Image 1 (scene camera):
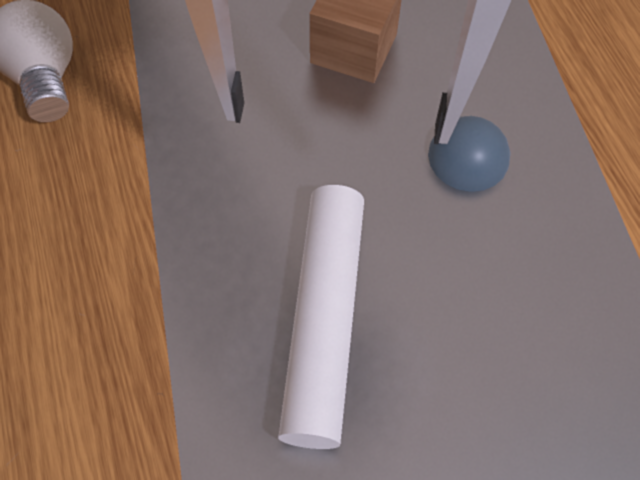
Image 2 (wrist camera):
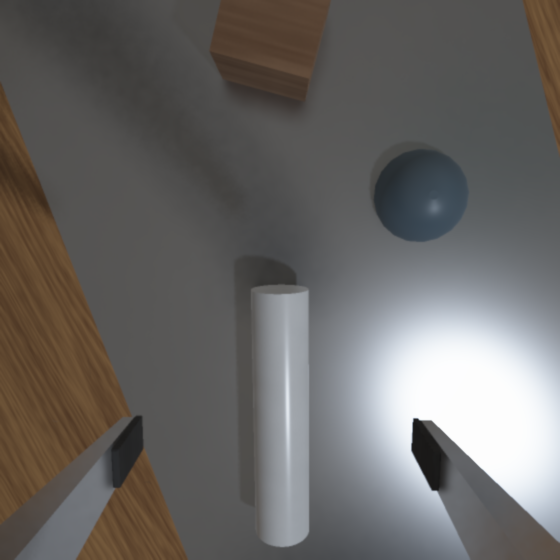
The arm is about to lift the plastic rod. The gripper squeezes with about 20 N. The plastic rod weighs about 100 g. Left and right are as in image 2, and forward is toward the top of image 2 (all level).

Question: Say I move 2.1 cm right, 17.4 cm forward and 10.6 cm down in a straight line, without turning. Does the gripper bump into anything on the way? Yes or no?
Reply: Yes
